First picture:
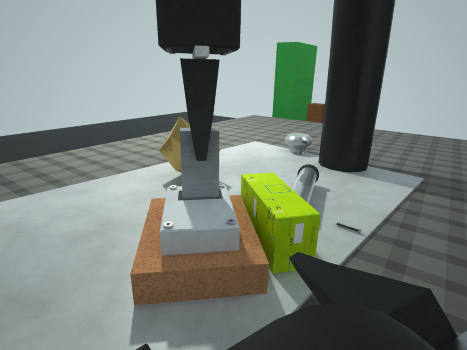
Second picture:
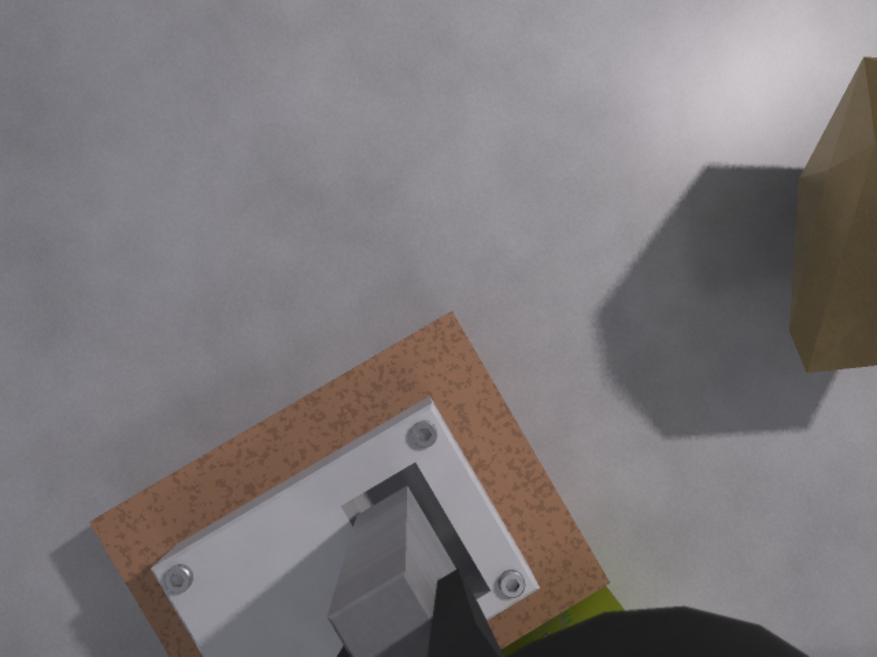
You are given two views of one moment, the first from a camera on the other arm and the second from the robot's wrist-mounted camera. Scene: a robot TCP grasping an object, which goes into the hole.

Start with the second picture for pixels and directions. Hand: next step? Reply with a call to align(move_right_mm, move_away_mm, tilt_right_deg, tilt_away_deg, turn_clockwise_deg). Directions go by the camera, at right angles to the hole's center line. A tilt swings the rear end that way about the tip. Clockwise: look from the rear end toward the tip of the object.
align(0.8, -0.8, 0, 0, 0)
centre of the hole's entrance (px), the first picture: (200, 194)
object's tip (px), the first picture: (200, 194)
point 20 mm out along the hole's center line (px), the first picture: (199, 172)
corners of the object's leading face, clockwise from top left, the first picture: (183, 192), (216, 191), (218, 197), (183, 198)
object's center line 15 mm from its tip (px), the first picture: (200, 178)
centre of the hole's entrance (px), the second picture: (416, 548)
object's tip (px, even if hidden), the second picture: (413, 552)
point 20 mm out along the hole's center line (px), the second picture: (417, 580)
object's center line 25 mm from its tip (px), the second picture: (413, 593)
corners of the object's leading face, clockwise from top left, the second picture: (360, 515), (406, 488), (465, 588), (419, 616)
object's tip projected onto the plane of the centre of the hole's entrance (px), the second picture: (413, 552)
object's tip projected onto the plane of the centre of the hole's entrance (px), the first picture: (200, 194)
